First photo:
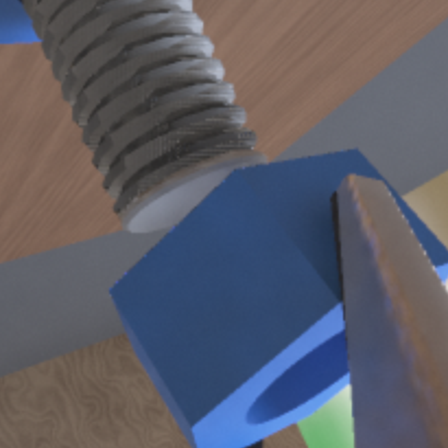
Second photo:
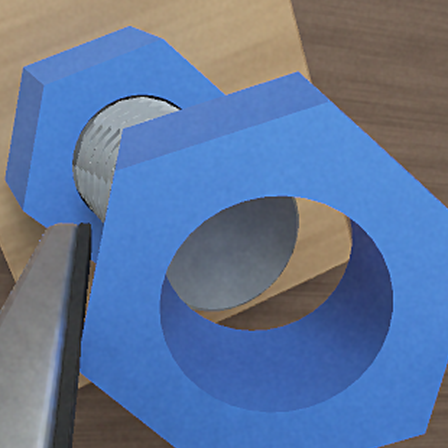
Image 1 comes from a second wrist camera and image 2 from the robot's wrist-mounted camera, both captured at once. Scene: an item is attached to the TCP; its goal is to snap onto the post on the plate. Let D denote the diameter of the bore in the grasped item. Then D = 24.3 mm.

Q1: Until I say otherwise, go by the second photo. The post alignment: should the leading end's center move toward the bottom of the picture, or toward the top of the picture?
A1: down

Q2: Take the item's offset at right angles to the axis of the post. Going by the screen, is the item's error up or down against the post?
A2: The error is up on the screen.
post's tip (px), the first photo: (197, 199)
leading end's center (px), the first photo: (238, 253)
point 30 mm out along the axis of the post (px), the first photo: (287, 393)
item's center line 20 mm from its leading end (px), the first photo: (320, 367)
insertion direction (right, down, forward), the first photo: [-0.41, -0.89, 0.18]
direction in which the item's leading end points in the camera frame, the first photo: [-0.52, -0.73, 0.43]
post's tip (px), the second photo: (225, 235)
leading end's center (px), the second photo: (255, 242)
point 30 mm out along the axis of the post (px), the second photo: (334, 328)
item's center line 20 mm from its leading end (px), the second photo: (275, 306)
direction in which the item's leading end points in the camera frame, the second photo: [0.00, -0.26, 0.97]
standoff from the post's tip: 9.6 mm
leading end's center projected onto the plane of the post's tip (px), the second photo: (226, 218)
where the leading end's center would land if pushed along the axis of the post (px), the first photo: (210, 194)
